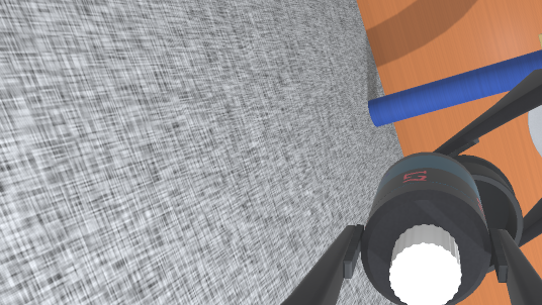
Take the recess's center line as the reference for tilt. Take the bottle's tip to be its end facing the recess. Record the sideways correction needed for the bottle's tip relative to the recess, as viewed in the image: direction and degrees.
Left, 4°
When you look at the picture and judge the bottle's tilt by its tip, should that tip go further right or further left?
The tip should go further left.
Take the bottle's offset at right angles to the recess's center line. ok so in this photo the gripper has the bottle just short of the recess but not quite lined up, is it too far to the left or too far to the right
too far to the left
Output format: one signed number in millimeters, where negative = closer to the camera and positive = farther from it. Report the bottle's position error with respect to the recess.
-17
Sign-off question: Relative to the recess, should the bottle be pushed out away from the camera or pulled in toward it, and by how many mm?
Out away from the camera, 17 mm
